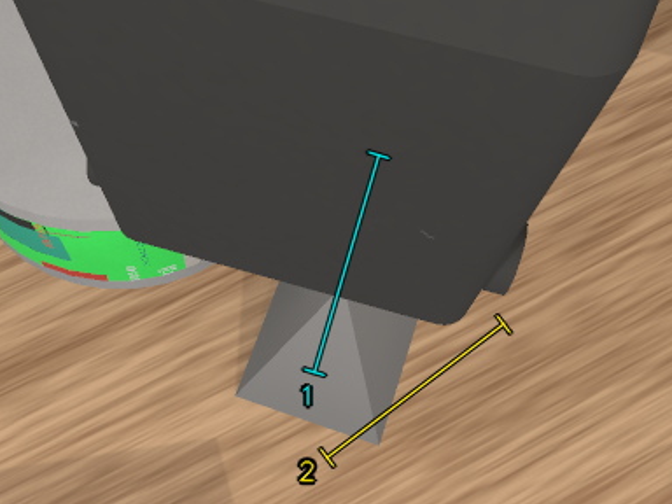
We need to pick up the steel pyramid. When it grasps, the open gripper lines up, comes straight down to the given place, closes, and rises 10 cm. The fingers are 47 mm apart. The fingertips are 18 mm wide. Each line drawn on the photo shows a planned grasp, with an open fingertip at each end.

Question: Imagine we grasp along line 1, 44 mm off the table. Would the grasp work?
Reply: No
